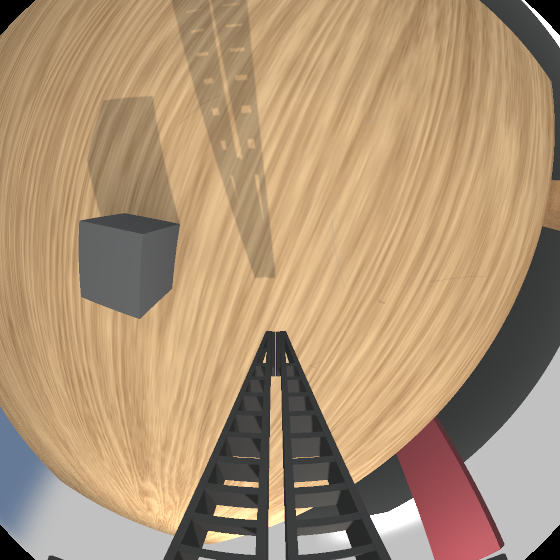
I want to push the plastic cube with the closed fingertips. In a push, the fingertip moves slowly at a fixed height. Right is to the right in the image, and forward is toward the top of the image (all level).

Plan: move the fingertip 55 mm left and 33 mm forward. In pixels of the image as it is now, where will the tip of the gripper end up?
(153, 268)

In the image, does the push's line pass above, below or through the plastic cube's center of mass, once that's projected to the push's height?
Through it

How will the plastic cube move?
It slides along with almost no turn.

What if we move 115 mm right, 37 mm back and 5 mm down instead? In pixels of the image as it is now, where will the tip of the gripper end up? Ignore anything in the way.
(444, 366)

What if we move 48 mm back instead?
(276, 404)
